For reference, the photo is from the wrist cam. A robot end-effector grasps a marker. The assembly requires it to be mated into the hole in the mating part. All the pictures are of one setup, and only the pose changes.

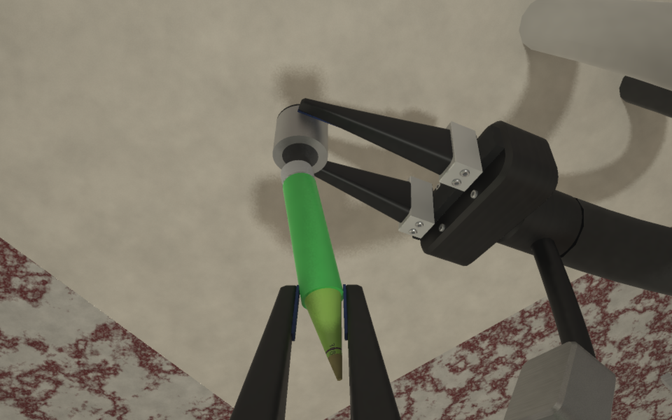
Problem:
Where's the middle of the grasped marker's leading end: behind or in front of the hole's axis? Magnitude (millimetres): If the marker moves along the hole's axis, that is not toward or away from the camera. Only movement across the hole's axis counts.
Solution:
behind, 3.2 mm

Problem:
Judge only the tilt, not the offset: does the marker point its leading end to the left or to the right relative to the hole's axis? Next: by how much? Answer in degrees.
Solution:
left, 10°

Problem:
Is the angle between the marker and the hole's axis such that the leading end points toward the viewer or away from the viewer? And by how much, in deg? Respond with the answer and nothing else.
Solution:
away, 7°

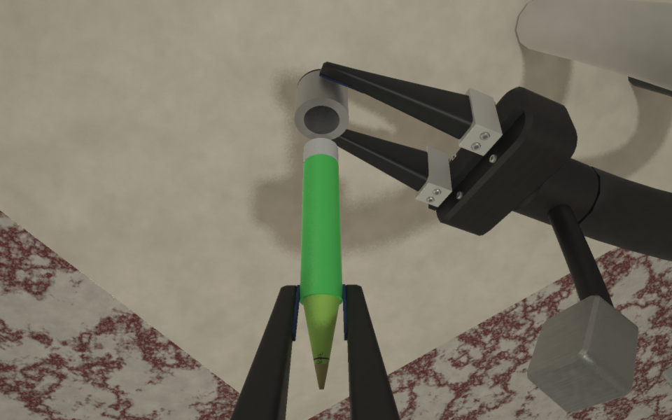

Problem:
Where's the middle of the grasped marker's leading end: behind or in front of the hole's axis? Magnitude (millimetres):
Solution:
in front, 2.3 mm

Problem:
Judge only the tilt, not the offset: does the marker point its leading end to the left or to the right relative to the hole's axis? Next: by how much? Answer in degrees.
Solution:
left, 1°

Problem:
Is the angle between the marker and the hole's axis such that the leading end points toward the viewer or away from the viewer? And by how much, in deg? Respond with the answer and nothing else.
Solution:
toward, 6°

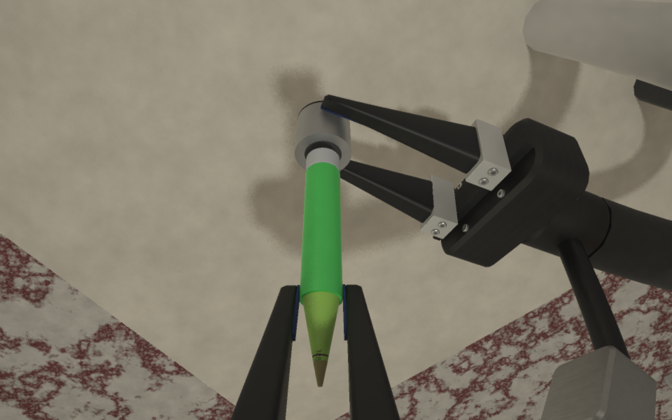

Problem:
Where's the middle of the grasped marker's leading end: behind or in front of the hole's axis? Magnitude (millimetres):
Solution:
0.0 mm

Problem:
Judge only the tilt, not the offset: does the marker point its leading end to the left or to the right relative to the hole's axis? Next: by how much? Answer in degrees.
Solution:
0°

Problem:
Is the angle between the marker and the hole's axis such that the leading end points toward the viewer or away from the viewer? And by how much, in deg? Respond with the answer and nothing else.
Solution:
0°

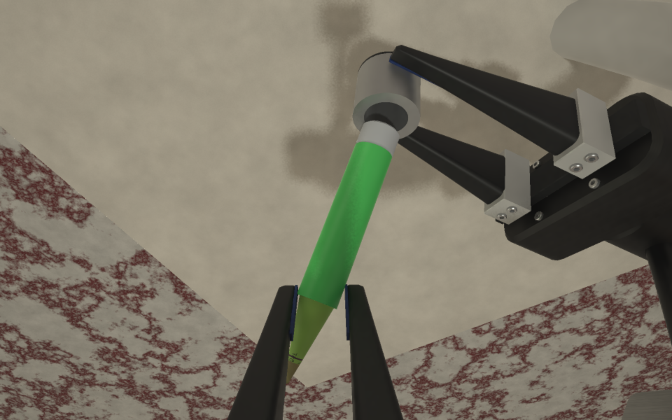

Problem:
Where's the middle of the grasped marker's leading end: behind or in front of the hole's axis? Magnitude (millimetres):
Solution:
behind, 4.4 mm

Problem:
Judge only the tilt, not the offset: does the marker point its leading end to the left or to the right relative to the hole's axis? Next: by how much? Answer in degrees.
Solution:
right, 15°

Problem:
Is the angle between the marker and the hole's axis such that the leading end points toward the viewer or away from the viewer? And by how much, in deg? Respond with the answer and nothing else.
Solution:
toward, 15°
